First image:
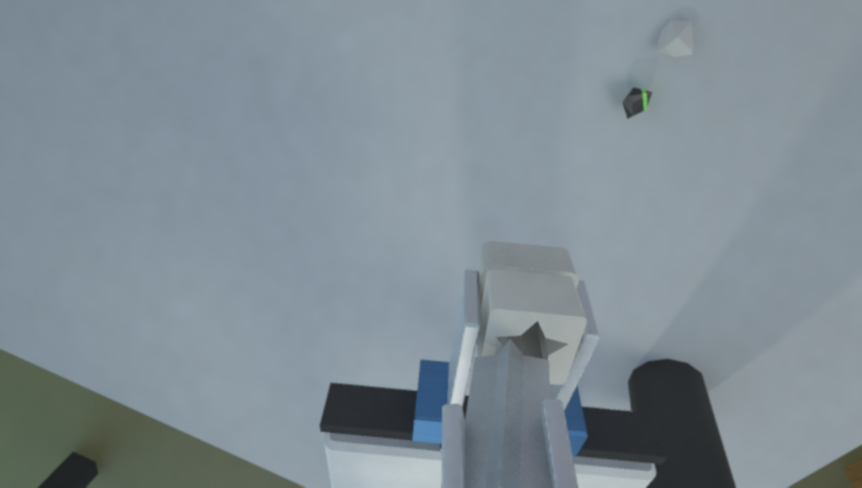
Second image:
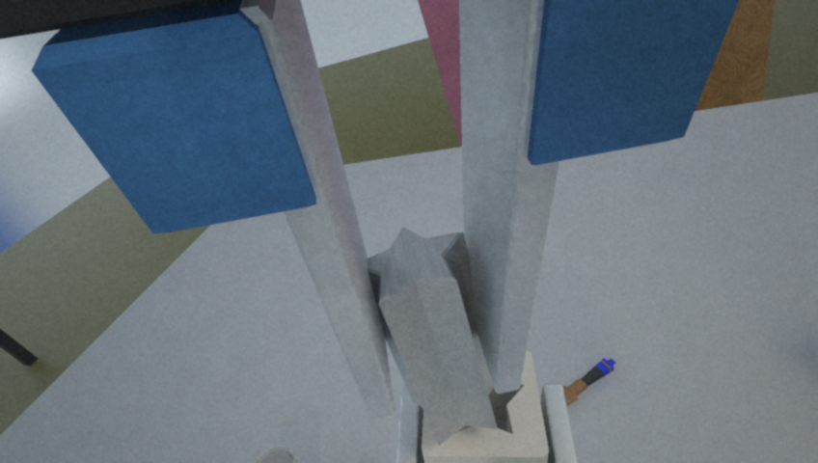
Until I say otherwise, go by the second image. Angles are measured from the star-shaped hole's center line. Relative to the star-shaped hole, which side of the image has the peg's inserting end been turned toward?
Right
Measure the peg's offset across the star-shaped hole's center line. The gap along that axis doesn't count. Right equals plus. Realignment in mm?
5 mm
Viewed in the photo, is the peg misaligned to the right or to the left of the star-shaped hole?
Left
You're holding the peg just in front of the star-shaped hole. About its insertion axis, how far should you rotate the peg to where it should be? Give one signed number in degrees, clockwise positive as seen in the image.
+12°
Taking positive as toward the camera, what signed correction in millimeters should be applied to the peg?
-3 mm
